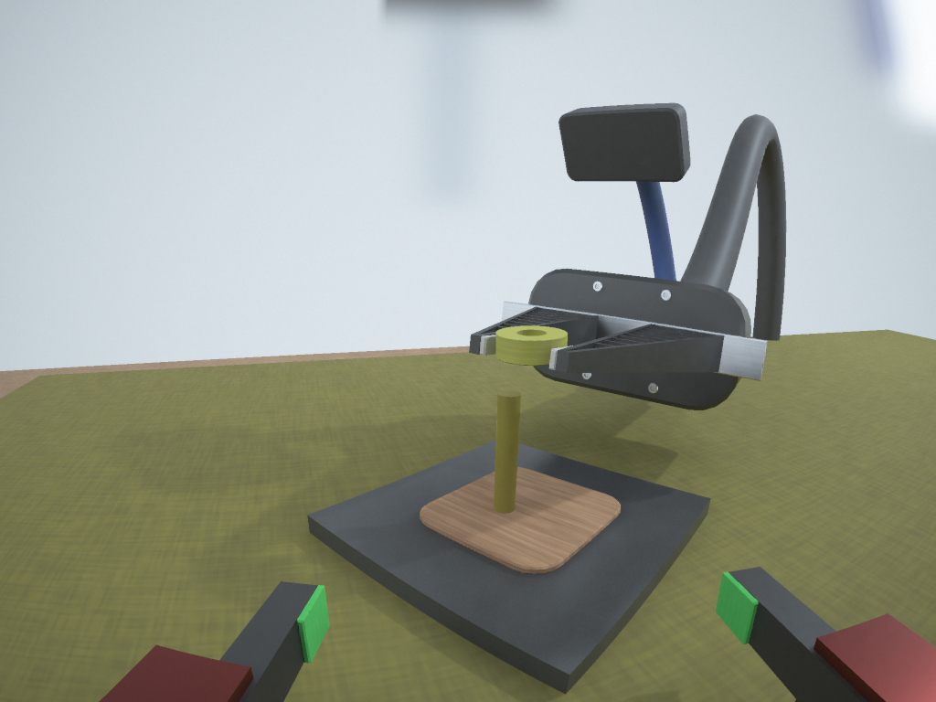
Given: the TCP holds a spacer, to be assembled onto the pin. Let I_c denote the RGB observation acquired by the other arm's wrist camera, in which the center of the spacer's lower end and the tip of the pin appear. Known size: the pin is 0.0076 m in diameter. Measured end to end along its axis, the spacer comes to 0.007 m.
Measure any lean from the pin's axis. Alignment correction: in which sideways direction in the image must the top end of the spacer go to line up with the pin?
Right

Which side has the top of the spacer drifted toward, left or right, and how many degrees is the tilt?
Left, 2°

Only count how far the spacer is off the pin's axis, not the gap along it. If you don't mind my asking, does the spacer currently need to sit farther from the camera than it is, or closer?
farther

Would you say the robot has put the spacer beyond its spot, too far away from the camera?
No

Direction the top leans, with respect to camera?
Toward the camera.

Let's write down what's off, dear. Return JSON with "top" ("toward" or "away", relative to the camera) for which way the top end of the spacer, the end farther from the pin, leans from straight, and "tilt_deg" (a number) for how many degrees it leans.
{"top": "toward", "tilt_deg": 3}
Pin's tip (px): x=509, y=393
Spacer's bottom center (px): x=531, y=356
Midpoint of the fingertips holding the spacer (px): x=516, y=352
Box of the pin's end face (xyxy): [497, 390, 521, 396]
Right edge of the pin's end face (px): x=521, y=394
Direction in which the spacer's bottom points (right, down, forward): [0.02, 0.97, 0.24]
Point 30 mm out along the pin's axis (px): x=512, y=299
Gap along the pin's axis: 13.5 mm
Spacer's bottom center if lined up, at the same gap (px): x=510, y=352
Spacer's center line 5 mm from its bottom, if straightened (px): x=532, y=340
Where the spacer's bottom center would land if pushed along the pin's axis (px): x=529, y=399
